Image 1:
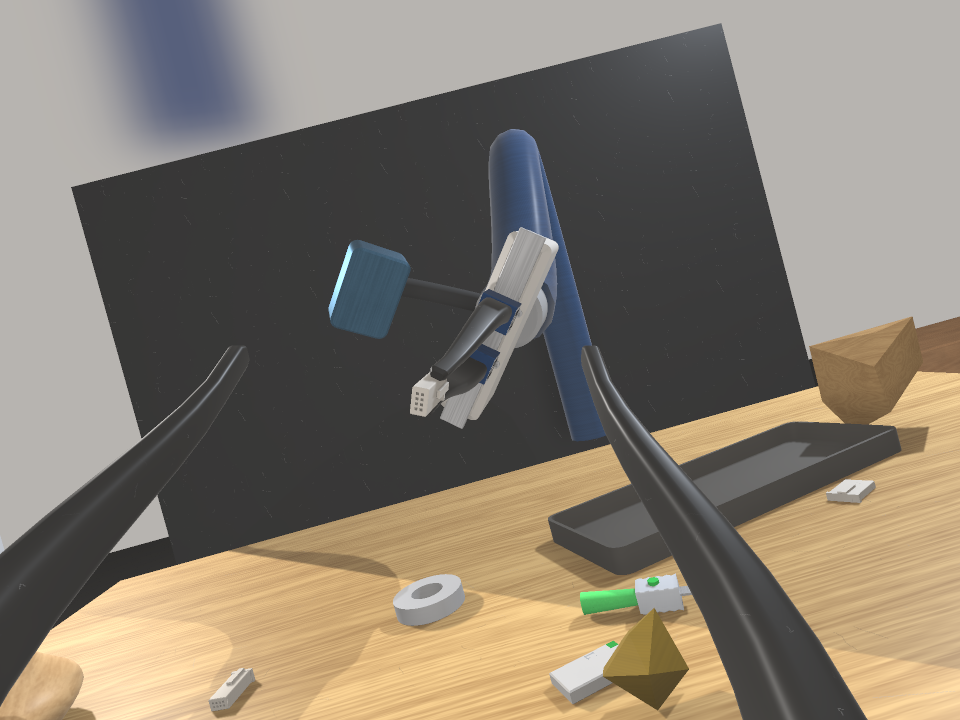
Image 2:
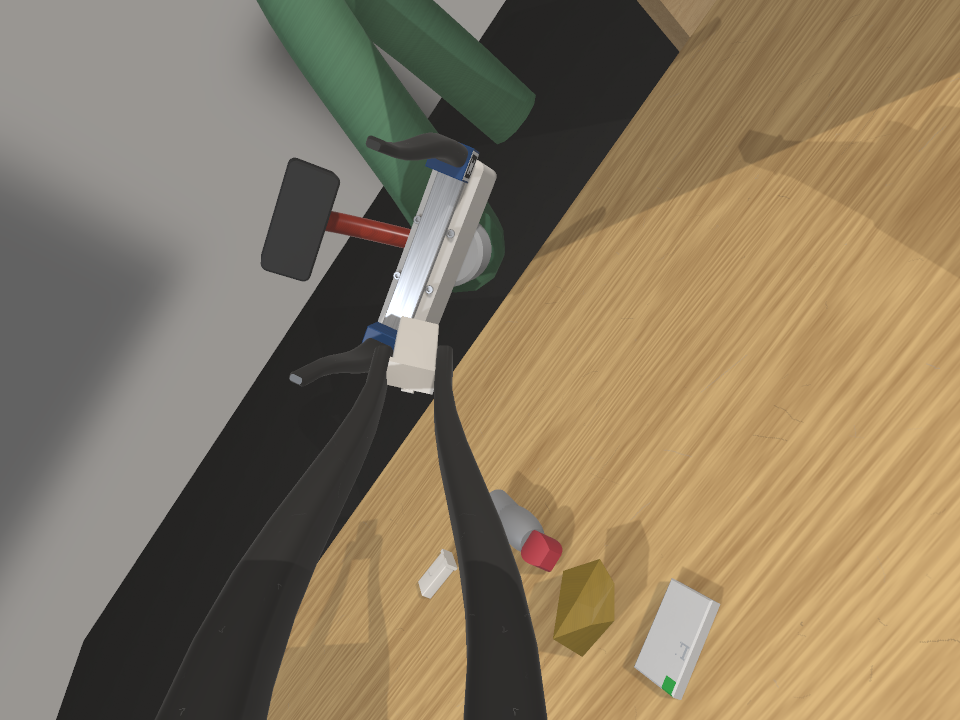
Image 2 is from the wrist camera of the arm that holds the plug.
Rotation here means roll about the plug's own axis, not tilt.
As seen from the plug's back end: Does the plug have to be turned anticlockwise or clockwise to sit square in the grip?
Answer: Anticlockwise

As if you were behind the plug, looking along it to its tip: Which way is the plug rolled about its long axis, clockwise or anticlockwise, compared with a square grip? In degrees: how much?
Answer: 15° clockwise

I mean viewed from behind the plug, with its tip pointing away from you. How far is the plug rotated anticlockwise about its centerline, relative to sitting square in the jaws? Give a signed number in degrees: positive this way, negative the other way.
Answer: -15

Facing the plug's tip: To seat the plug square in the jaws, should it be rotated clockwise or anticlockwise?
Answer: Clockwise
